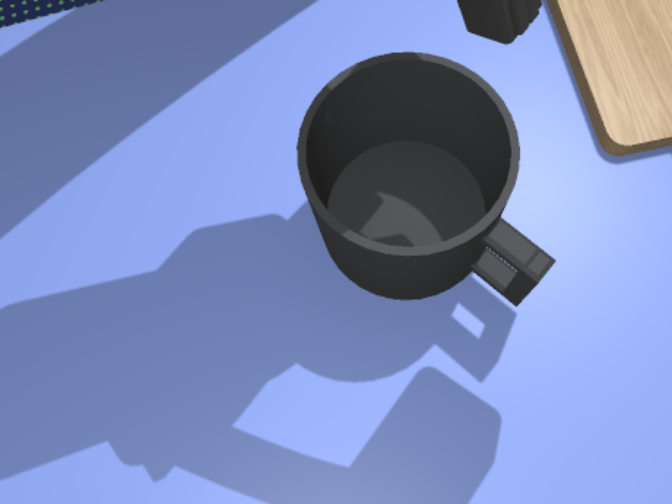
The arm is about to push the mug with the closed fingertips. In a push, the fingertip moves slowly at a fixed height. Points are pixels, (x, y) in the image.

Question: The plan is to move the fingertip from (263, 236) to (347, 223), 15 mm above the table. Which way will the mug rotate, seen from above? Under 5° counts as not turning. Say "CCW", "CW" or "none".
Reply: none
